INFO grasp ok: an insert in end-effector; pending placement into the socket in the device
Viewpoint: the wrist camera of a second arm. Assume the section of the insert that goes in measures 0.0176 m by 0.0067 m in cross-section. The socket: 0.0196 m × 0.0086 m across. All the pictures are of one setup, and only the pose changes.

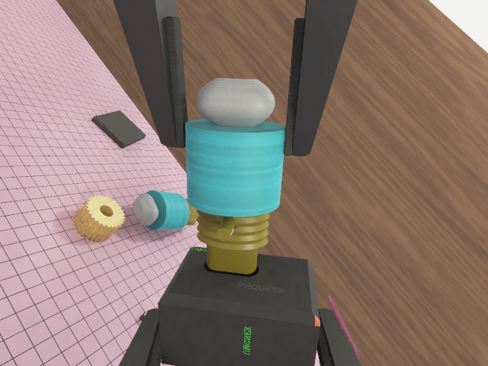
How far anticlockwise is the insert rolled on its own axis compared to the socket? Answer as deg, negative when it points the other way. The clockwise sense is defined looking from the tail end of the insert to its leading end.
0.0
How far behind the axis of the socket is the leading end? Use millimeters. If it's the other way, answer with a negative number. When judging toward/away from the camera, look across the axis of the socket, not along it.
0.0
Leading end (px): (231, 266)
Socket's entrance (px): (231, 267)
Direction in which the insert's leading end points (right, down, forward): [-0.03, 0.95, 0.33]

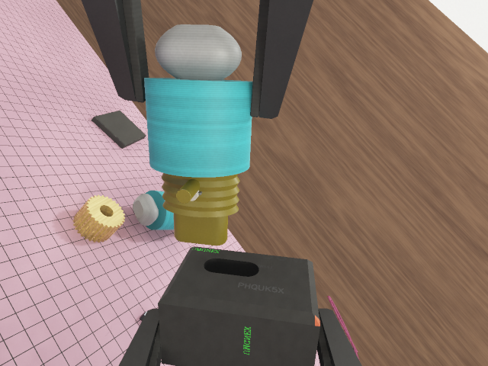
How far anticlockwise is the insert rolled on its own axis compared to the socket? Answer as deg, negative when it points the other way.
0.0
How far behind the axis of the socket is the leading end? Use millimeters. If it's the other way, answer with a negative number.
-2.4
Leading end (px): (200, 238)
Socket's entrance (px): (231, 267)
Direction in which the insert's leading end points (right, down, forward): [-0.03, 0.95, 0.33]

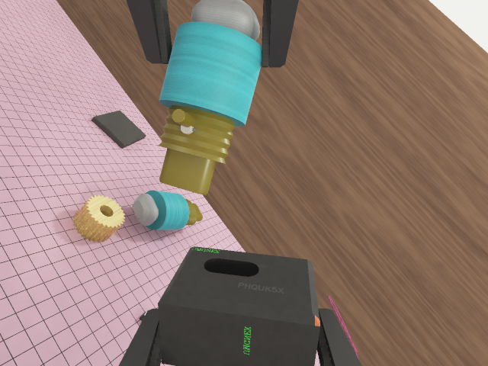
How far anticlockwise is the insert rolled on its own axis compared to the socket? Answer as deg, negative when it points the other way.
-8.2
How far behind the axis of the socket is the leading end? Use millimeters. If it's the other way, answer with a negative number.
6.3
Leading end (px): (182, 188)
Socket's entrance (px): (231, 267)
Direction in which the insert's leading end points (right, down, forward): [-0.26, 0.97, 0.03]

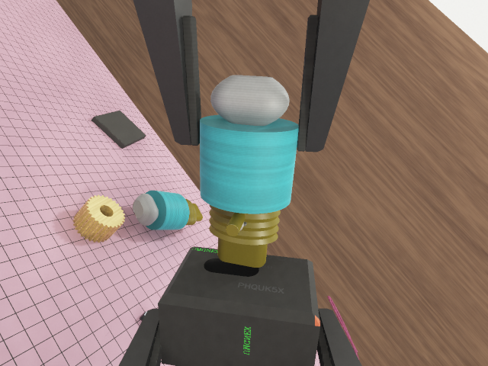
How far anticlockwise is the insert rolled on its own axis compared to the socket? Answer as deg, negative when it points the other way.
-4.8
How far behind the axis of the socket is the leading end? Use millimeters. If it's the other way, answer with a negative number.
3.4
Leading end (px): (241, 259)
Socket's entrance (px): (231, 267)
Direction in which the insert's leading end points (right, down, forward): [-0.04, 0.93, 0.37]

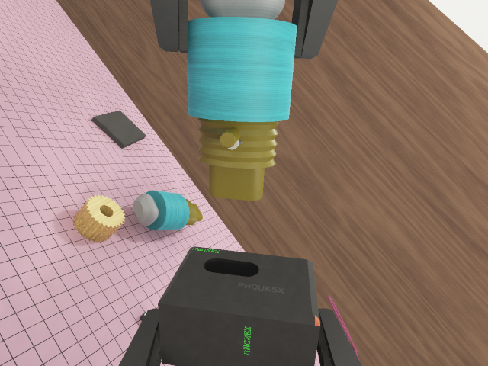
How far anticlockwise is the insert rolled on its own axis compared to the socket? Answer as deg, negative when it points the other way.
0.0
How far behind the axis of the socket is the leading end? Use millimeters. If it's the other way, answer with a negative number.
0.4
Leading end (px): (235, 195)
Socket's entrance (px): (231, 267)
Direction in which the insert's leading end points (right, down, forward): [-0.04, 0.95, 0.32]
